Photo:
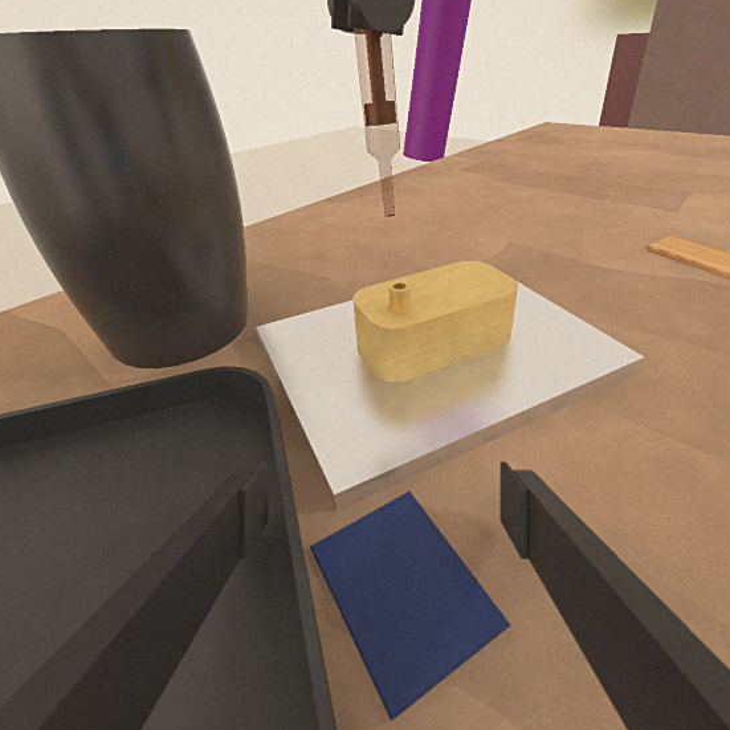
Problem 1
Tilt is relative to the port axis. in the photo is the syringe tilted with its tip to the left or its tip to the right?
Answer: right

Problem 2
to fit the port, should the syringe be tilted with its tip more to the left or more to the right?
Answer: left

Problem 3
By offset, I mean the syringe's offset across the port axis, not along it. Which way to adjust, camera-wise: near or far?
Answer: Near.

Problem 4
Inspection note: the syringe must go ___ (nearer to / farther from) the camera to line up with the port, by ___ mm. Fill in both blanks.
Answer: Nearer to, 1.7 mm

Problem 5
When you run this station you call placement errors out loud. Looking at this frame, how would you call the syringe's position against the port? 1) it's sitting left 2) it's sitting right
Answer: 1

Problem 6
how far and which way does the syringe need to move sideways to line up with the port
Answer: 2.6 mm right

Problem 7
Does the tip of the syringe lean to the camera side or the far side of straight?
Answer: It leans to the camera side, by 11°.
